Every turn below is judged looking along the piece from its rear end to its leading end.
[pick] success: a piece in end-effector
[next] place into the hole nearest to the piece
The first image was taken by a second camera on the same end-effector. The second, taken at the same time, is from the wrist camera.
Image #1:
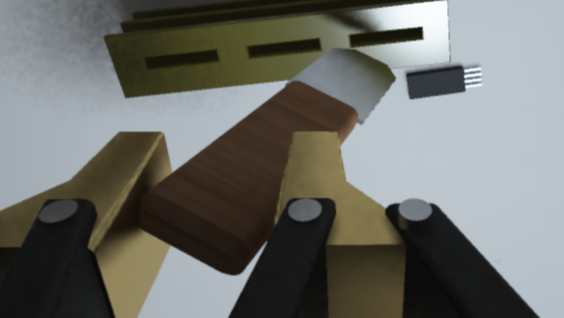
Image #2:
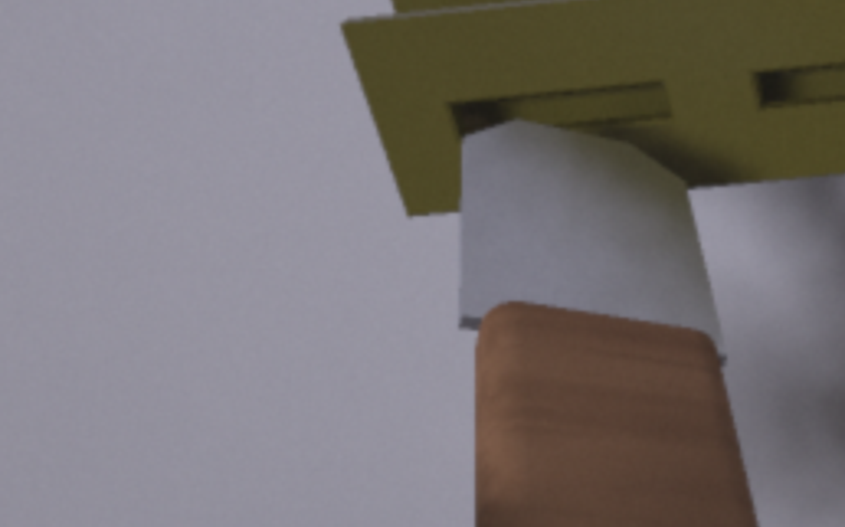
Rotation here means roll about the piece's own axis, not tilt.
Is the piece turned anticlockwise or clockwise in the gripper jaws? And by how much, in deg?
21 degrees clockwise

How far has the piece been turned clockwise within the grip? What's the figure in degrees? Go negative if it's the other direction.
+21
